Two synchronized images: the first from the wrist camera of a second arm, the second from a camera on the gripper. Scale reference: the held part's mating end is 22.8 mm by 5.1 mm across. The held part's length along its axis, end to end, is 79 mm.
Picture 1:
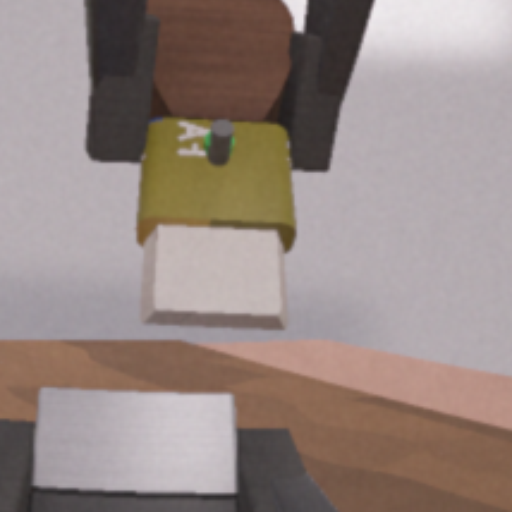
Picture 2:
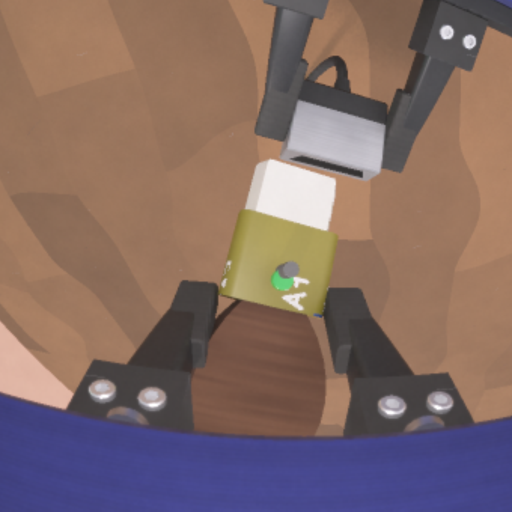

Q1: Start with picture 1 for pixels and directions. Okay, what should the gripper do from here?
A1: Tilt the held part's back end 3 deg left and 4 deg to the far side, pivoting on its tip. Shift the held part 12 mm left and 12 mm to the far side. Then slide it straight in.
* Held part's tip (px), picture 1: (216, 320)
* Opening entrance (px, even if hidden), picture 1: (136, 405)
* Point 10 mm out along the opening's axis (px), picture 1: (137, 350)
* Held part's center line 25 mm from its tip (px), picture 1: (215, 187)
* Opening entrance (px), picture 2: (329, 166)
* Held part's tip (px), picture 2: (300, 171)
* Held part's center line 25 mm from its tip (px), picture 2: (279, 264)
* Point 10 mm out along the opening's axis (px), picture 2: (324, 197)
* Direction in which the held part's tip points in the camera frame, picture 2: [0.22, -0.90, 0.38]
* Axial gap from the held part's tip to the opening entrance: 8 mm
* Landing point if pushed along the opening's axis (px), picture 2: (305, 143)
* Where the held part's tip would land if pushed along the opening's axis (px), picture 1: (218, 369)

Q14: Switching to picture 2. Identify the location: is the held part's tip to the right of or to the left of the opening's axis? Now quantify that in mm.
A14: 8 mm left

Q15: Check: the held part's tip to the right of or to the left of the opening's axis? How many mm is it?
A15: 8 mm left

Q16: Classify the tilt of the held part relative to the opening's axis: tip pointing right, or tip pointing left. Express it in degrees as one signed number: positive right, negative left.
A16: +1
